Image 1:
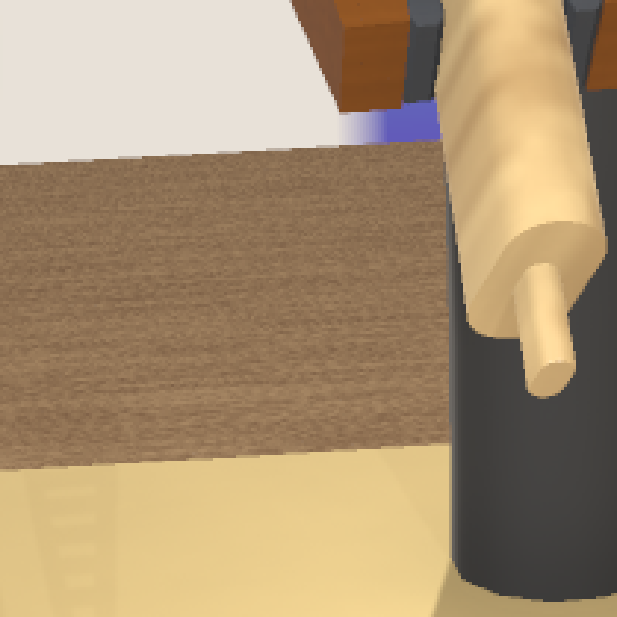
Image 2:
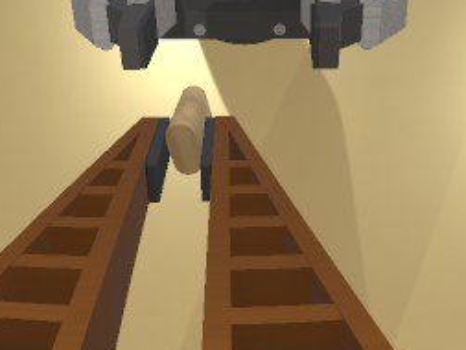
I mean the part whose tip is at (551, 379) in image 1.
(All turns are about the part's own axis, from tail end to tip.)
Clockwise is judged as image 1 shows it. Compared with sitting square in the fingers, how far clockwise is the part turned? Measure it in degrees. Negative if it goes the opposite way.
15

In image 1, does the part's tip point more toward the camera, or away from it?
Toward

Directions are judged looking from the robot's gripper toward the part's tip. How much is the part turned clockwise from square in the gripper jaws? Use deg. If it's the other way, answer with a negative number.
-15
